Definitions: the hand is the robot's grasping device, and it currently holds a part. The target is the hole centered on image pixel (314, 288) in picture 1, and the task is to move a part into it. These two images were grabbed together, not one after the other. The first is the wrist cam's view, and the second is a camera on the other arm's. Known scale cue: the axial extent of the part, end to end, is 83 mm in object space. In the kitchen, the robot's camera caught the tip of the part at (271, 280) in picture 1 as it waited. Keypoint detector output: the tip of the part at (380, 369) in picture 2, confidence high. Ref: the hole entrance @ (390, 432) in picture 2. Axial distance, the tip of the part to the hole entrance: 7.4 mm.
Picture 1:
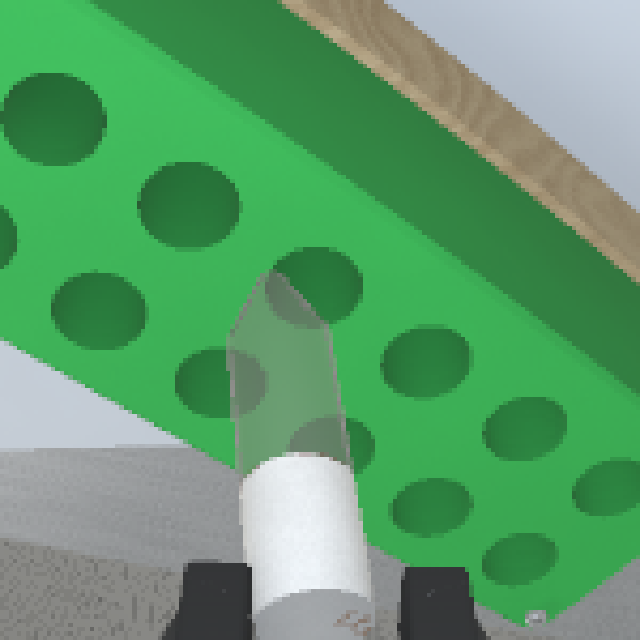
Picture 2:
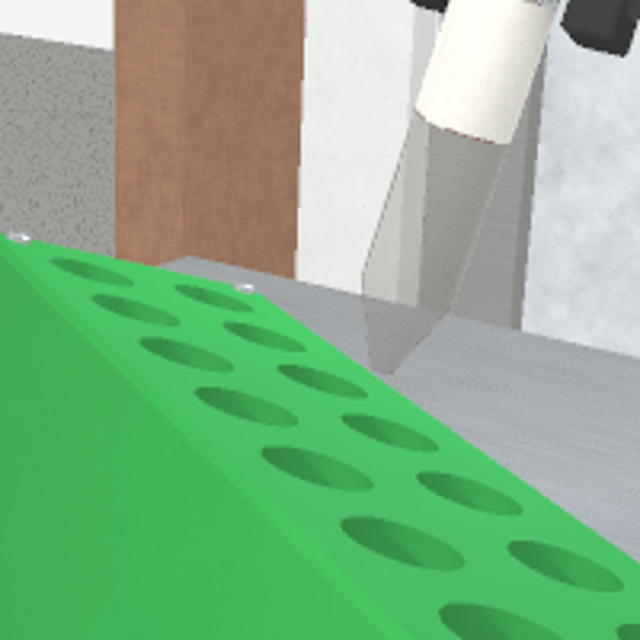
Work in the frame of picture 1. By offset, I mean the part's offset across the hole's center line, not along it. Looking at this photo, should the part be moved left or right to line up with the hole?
It should be moved right.
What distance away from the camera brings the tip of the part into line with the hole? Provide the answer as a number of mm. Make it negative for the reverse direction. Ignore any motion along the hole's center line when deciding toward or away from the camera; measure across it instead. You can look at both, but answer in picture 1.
7
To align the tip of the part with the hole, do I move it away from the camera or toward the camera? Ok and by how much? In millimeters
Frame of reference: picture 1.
away, 7 mm
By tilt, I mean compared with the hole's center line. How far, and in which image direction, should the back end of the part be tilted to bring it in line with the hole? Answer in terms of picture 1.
3° to the left
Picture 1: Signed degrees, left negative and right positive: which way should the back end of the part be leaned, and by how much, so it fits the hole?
-3°
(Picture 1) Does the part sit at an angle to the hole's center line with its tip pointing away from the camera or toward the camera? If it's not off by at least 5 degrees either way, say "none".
toward
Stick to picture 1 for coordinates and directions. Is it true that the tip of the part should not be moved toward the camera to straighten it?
Yes
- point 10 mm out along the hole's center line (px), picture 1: (317, 324)
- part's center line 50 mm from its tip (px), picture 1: (304, 545)
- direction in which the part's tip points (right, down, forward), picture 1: [-0.10, -0.76, 0.65]
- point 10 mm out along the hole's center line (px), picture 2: (409, 372)
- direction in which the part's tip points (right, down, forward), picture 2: [-0.30, 0.87, 0.39]
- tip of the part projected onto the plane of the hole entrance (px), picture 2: (366, 412)
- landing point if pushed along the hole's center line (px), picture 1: (270, 254)
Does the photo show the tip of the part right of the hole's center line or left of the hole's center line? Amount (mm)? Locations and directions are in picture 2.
left, 5 mm
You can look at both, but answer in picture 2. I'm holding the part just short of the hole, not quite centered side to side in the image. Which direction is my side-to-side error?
Leftward.
